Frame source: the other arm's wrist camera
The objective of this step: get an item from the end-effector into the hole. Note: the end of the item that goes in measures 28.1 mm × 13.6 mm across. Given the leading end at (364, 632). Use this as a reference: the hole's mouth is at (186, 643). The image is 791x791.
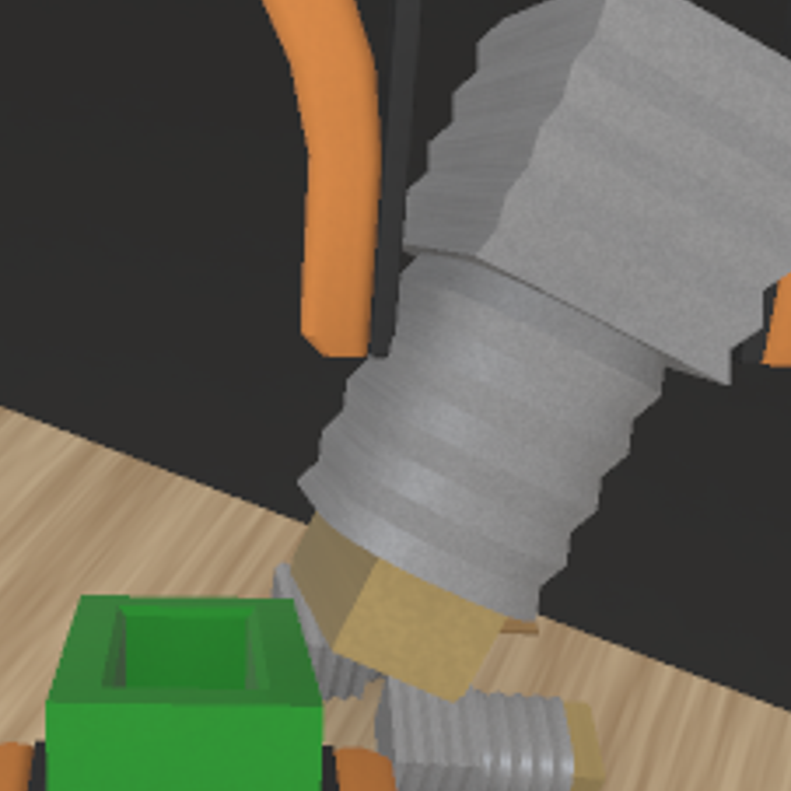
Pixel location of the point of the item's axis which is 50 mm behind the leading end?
(608, 167)

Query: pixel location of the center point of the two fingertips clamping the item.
(560, 356)

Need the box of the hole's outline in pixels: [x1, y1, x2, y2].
[111, 608, 259, 686]

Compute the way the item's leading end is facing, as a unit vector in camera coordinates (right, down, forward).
[-0.43, 0.87, 0.25]

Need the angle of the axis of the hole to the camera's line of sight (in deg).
74°

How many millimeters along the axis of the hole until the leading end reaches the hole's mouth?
3 mm

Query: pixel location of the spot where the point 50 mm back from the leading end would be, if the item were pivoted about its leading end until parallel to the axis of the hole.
(393, 112)

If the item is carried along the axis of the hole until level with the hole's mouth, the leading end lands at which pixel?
(363, 663)

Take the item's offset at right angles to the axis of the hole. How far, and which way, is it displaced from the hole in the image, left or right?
19 mm right

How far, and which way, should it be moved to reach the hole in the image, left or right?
19 mm left

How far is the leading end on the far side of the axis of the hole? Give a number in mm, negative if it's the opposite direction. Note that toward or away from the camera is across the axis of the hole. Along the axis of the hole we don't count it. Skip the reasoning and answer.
-5

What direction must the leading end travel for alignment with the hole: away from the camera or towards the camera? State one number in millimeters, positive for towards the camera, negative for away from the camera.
-5

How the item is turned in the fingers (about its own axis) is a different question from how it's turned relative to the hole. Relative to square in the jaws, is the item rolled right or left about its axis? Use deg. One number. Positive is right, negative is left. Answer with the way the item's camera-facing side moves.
5

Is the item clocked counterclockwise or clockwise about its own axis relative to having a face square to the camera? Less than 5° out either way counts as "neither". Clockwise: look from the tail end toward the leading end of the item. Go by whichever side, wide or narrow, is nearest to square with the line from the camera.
Counterclockwise

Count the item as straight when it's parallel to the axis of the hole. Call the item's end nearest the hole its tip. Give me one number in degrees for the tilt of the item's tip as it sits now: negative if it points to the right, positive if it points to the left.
+24°

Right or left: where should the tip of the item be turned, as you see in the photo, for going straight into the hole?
right

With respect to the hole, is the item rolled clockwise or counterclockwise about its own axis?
Counterclockwise

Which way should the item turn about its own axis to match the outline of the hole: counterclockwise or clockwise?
Clockwise
